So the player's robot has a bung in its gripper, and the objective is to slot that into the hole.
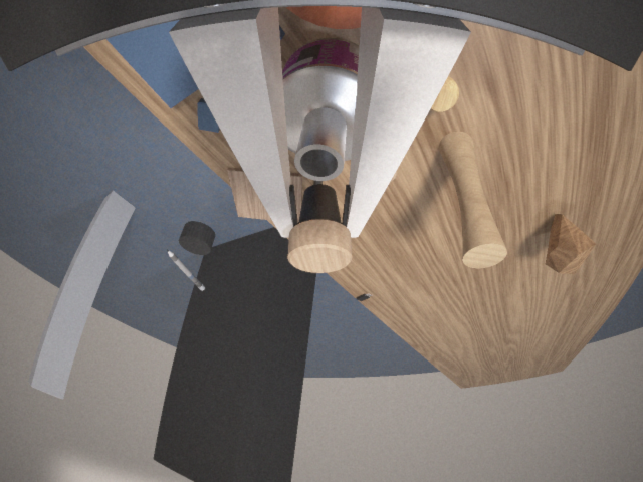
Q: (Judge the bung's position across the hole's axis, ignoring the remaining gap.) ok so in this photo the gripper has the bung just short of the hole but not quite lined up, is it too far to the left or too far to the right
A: too far to the right

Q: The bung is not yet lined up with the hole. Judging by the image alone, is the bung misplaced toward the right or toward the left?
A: Toward the right

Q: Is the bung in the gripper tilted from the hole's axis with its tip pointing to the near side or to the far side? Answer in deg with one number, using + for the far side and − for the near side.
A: -4

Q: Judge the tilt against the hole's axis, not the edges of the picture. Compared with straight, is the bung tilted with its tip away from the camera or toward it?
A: It's tilted with its tip toward the camera.

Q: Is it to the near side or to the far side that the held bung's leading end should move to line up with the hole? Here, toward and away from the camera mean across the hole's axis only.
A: far side

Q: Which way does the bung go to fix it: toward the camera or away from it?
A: Away from the camera, 3.0 mm.

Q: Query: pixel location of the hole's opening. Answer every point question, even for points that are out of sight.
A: (318, 163)

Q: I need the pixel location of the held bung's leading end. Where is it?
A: (319, 194)

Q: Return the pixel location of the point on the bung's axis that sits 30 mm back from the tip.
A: (319, 250)

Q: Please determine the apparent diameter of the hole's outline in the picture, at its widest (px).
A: 37 px

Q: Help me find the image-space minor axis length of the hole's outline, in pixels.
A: 27 px

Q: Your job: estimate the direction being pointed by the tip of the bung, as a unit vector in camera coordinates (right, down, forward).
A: [0.00, -0.87, 0.50]

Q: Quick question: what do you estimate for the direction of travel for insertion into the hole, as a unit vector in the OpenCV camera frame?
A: [0.10, -0.82, 0.57]

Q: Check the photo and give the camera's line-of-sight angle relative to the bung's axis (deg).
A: 52 degrees

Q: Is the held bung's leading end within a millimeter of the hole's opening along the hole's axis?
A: no

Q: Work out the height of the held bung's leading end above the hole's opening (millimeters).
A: 24.3 mm

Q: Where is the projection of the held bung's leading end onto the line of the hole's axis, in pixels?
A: (313, 197)

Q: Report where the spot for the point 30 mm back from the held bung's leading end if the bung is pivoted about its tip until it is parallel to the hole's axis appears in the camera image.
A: (312, 247)

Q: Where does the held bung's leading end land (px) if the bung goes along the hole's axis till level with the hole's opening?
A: (324, 160)
